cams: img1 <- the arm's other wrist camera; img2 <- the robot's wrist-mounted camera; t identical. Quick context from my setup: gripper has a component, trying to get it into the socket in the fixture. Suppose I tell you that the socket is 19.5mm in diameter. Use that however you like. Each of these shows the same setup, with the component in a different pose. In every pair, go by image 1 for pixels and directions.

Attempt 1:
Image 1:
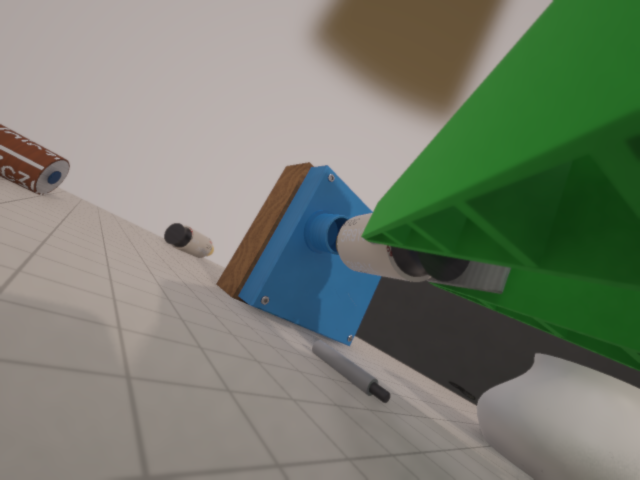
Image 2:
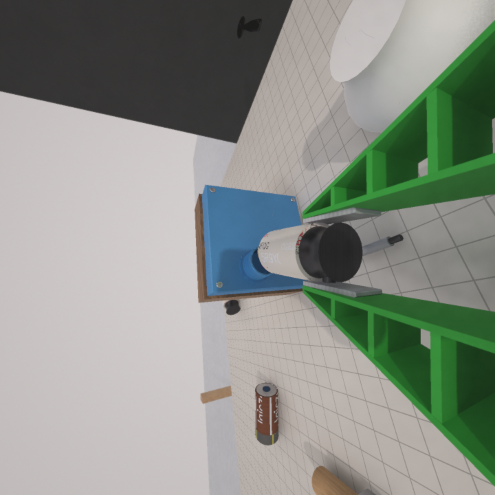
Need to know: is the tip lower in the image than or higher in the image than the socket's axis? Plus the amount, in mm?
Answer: 3.8 mm lower

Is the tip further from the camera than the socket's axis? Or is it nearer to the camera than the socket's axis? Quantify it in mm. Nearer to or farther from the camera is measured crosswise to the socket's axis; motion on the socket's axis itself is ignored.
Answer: 4.3 mm further

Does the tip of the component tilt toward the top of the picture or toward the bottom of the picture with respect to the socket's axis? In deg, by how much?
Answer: 6° down

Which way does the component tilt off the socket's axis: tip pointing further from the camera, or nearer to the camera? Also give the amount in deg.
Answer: 17° further
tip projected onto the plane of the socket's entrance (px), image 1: (345, 243)

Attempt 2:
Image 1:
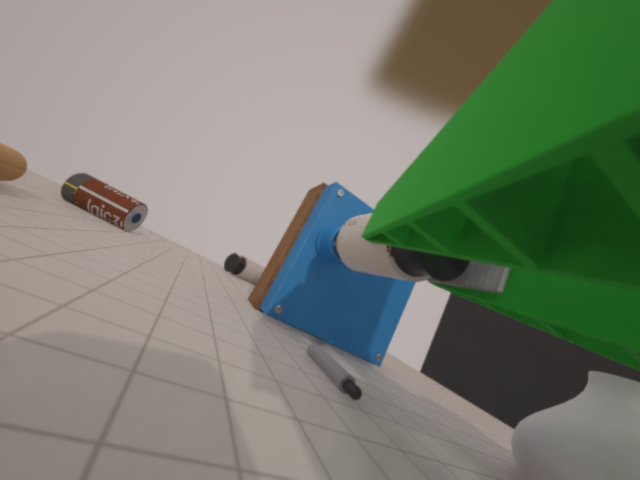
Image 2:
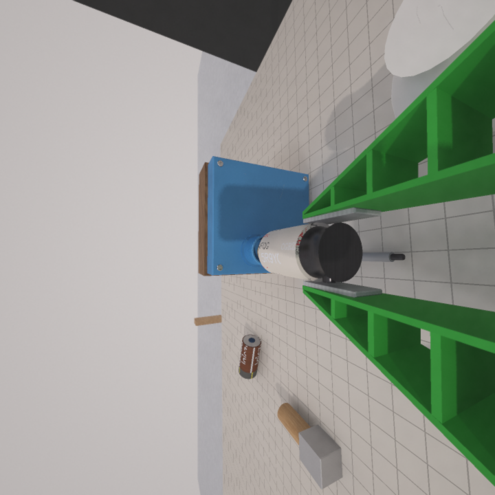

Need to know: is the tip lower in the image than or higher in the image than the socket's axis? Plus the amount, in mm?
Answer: 0.5 mm higher

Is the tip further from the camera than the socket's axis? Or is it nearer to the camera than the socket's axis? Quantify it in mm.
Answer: 1.0 mm nearer

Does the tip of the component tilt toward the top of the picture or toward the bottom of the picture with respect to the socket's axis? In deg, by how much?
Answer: 1° down

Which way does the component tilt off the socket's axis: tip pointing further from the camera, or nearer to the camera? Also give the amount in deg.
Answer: 0°
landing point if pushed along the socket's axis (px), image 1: (346, 243)

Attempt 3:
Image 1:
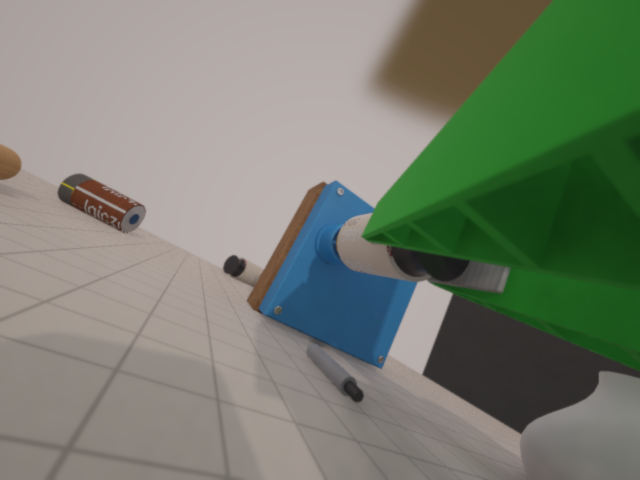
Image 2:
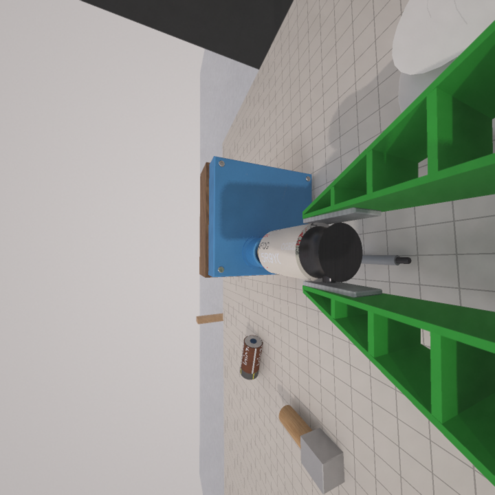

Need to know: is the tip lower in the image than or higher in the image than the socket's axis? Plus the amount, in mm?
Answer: 0.1 mm lower

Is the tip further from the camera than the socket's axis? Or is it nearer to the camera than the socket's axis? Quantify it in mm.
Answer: 0.3 mm further

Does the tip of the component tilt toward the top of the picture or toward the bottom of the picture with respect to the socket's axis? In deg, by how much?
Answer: 0°

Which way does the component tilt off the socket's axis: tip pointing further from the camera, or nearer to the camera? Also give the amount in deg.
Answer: 0°
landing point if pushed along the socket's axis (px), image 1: (348, 243)

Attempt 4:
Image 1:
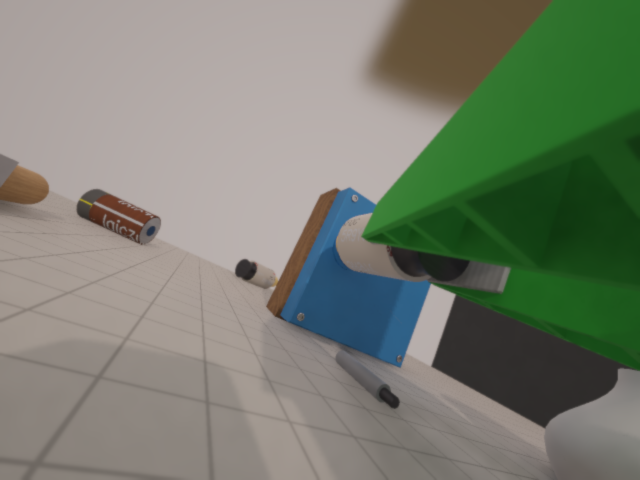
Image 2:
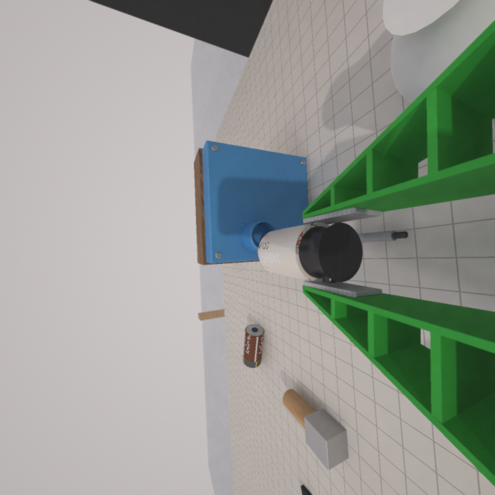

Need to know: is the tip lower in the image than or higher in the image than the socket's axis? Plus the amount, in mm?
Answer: 3.3 mm higher

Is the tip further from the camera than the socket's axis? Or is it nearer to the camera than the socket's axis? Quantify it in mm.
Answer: 11.2 mm nearer

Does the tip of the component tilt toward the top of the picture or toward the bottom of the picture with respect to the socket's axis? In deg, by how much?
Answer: 0°

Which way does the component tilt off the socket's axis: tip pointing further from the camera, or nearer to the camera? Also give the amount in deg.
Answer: 0°
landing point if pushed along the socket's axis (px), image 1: (349, 243)
